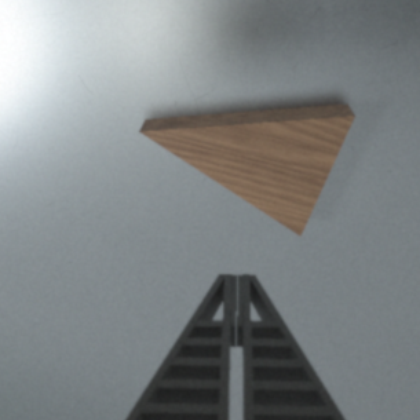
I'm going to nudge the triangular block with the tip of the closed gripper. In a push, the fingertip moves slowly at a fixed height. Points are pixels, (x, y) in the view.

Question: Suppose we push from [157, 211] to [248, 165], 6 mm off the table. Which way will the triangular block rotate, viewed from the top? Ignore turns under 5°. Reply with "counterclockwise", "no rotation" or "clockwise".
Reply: no rotation
